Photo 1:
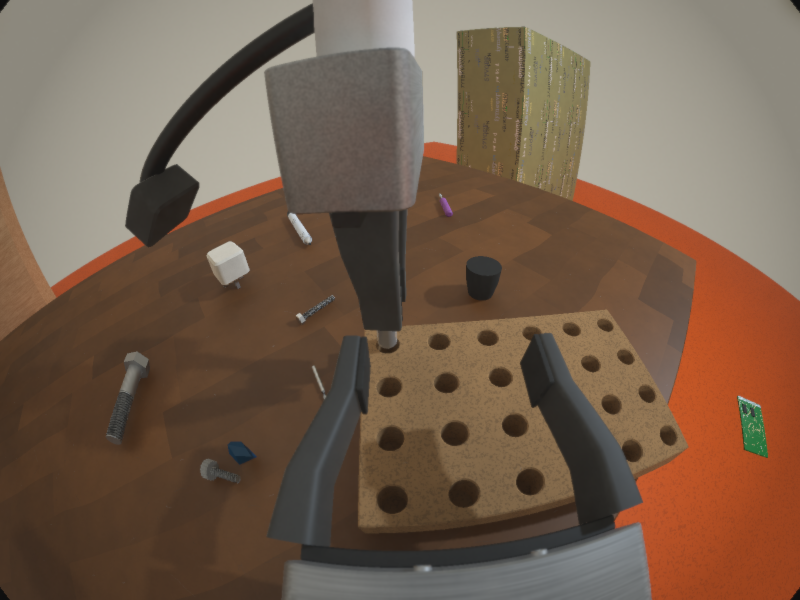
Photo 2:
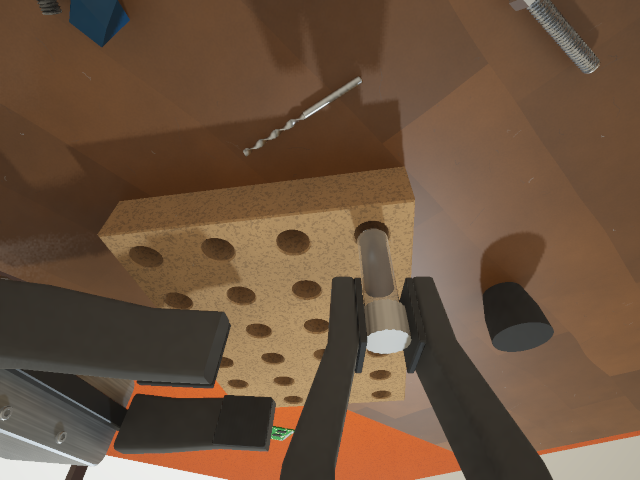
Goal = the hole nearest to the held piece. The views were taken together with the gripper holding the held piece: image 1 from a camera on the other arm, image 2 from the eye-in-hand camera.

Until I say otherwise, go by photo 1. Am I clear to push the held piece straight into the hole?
Yes. It's lined up and straight, so push it straight in.
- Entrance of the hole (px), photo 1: [387, 344]
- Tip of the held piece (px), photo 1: [387, 342]
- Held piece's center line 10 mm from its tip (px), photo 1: [386, 332]
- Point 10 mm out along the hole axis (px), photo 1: [386, 334]
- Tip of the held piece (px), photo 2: [372, 238]
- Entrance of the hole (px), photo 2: [371, 234]
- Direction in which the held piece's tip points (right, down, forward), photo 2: [0.00, -0.70, 0.72]
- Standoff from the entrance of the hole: 2 mm
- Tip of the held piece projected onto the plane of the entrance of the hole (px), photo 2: [371, 234]
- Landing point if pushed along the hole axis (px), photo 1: [387, 344]
